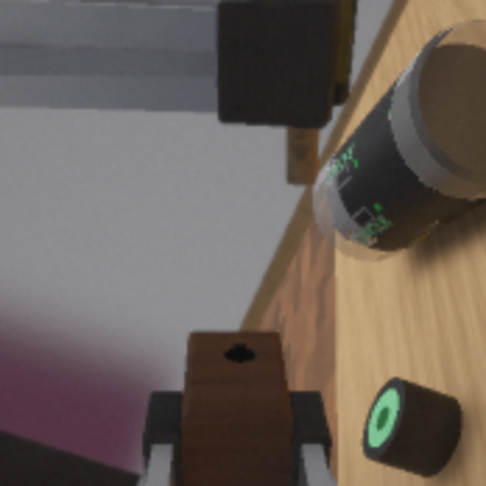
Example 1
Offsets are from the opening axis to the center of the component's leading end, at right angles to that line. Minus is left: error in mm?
10.1 mm
